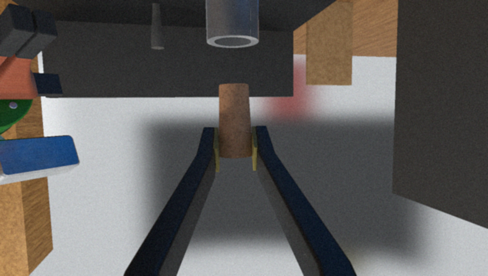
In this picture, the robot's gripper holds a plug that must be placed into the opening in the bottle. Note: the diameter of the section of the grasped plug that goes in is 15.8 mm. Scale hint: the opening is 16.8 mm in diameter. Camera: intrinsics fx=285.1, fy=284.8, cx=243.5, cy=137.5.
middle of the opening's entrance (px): (232, 41)
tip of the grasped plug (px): (233, 84)
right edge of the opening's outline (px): (251, 41)
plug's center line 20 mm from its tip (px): (234, 125)
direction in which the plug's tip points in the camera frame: [-0.03, -1.00, -0.09]
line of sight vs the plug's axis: 85°
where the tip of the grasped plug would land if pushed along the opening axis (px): (233, 46)
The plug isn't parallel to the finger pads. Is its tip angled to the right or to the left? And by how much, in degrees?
0°
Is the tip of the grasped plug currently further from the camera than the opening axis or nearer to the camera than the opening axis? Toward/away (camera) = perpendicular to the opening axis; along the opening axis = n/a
further
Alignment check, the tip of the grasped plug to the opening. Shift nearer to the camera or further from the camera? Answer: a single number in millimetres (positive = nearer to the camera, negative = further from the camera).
10
